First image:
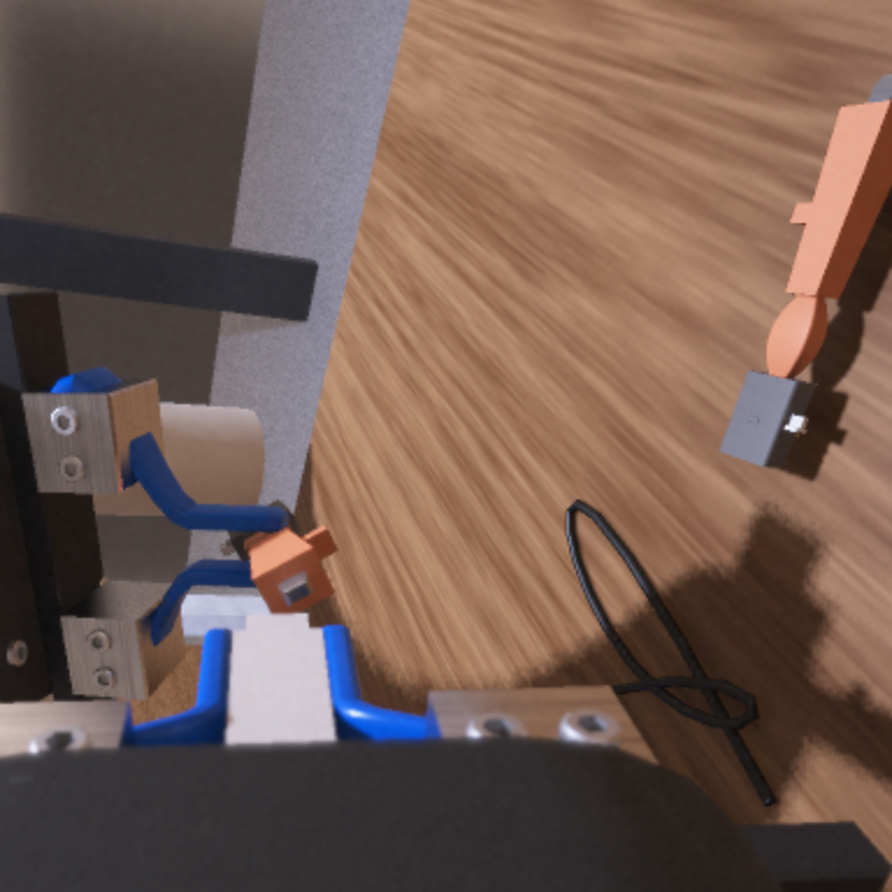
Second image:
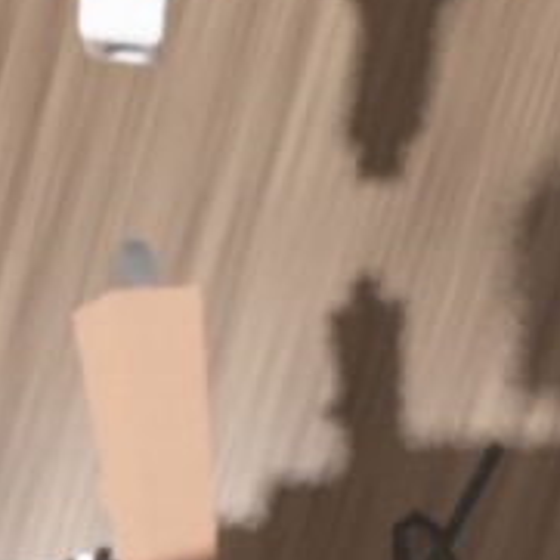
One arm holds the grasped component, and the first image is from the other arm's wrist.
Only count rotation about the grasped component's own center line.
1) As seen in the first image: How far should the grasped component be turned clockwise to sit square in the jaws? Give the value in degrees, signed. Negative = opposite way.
24
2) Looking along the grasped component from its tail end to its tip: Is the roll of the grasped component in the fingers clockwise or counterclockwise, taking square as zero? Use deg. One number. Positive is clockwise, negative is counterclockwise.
24
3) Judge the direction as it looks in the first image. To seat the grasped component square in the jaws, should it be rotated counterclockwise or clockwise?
Clockwise
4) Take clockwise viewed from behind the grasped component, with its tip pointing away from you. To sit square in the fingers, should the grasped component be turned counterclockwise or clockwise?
Counterclockwise
